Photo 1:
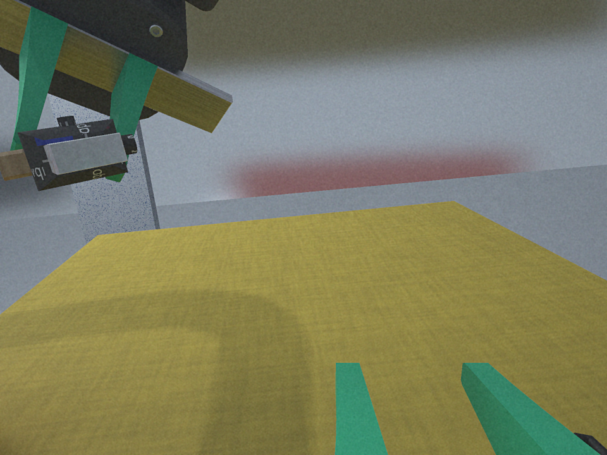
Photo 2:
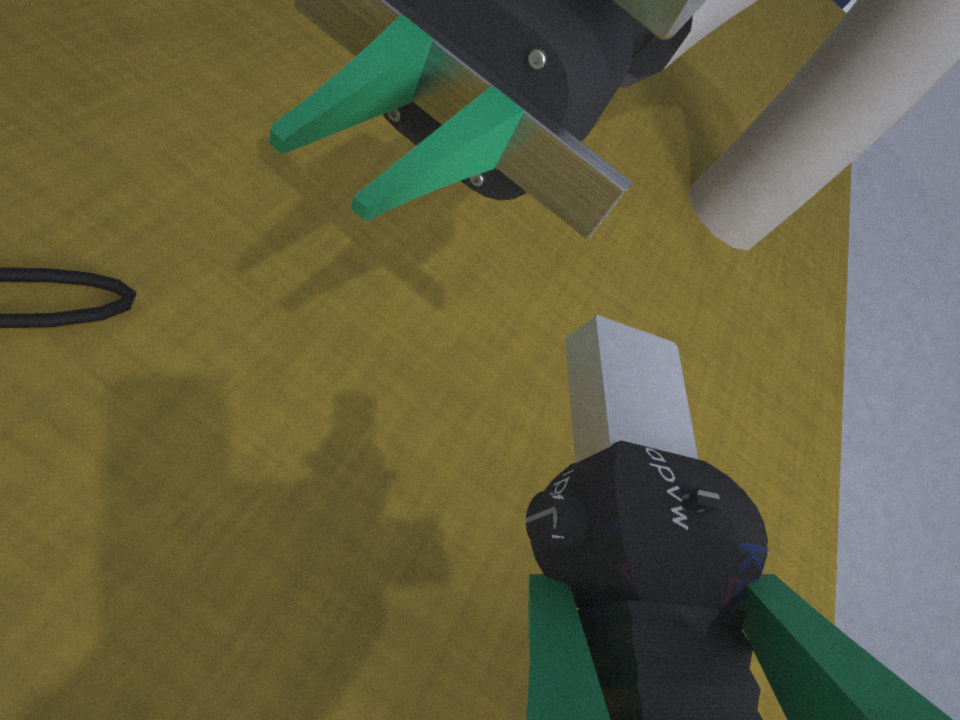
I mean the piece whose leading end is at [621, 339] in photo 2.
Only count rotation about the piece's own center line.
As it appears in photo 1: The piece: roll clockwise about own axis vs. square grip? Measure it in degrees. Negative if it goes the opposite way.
-30.7
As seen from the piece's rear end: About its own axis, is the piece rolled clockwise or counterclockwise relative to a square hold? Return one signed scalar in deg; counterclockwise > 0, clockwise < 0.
-30.7
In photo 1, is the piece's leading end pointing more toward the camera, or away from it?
toward
